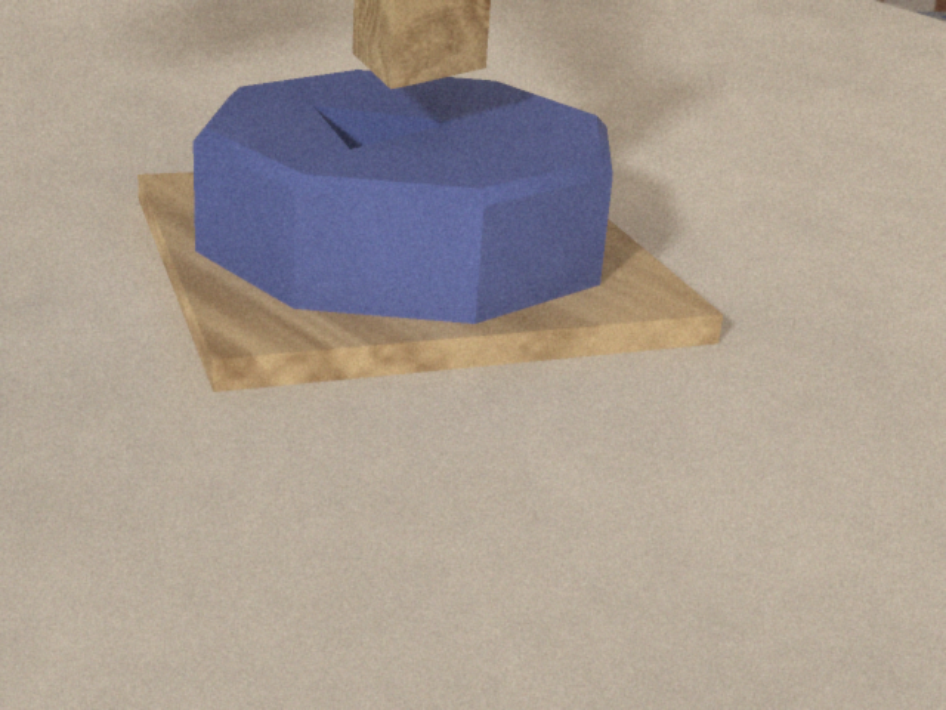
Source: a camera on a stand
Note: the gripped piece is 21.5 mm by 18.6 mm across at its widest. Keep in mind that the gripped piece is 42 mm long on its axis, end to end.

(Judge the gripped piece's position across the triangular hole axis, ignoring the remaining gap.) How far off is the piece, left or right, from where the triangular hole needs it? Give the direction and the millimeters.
5.4 mm right
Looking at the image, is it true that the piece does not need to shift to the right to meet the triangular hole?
Yes
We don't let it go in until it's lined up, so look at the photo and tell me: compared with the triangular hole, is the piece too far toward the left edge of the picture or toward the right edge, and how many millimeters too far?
Toward the right edge, 5.4 mm
